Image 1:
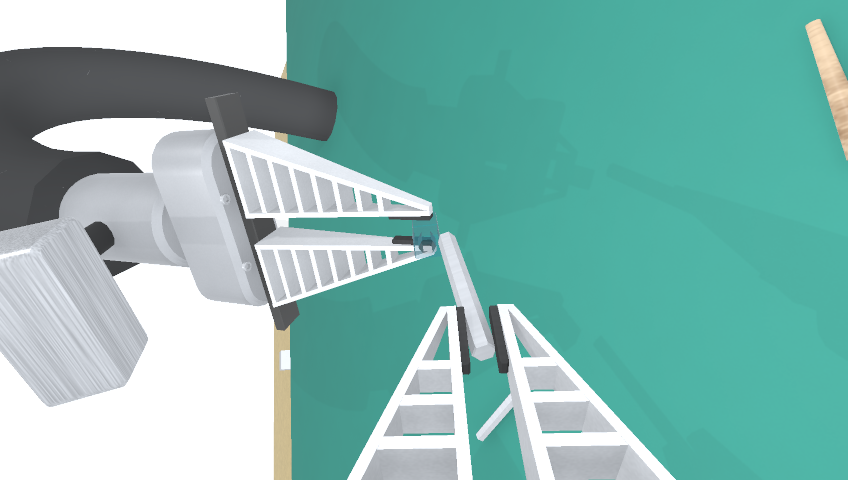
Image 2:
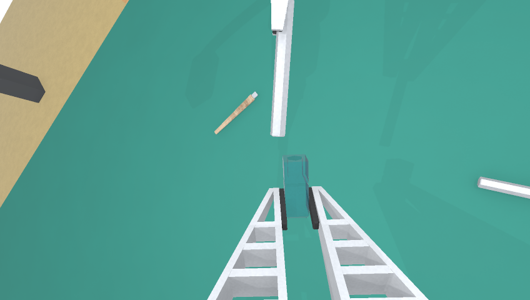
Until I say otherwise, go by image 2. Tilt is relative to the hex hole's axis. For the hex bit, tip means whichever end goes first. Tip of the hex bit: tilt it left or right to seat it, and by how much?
Right by 6°
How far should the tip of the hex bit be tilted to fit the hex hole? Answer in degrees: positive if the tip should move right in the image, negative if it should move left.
+6°
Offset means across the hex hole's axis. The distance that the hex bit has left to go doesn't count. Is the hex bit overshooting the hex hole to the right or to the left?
left
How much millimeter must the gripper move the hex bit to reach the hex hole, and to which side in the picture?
7 mm to the right
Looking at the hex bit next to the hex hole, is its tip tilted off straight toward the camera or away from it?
Its tip is tilted off toward the camera.
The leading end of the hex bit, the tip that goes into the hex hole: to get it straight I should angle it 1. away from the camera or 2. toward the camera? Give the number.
1
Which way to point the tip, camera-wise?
Away from the camera.
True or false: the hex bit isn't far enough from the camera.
False
